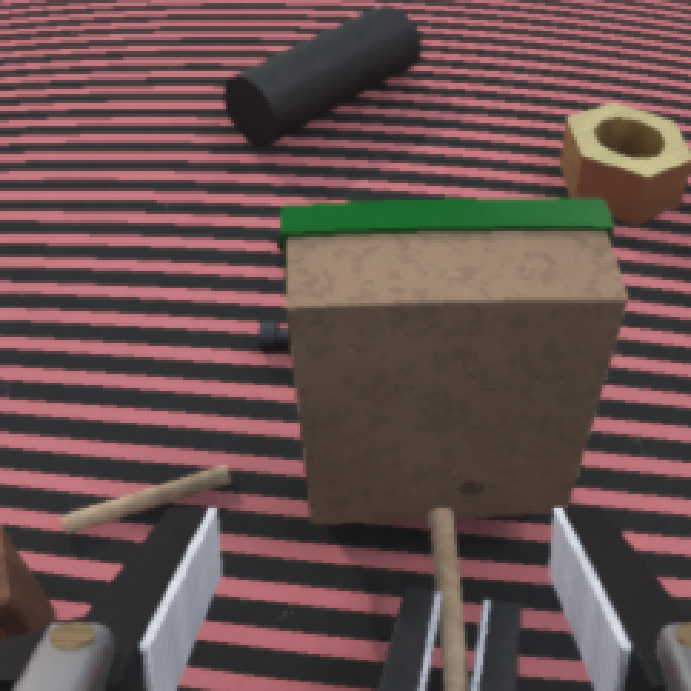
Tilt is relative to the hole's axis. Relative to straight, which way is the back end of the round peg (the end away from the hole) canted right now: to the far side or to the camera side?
Camera side
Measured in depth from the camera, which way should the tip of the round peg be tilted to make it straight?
Toward the camera
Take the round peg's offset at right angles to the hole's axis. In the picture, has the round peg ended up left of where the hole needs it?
Yes
